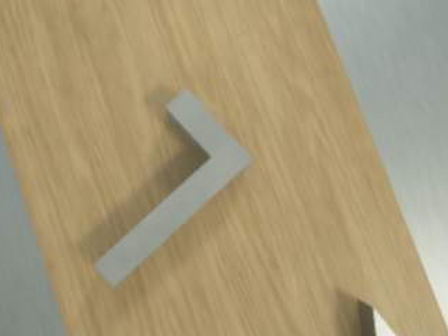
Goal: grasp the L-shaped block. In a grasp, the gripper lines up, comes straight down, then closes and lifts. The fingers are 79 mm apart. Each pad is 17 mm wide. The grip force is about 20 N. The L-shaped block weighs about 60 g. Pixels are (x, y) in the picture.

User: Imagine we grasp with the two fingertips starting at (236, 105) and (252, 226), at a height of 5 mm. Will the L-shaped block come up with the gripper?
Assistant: No.
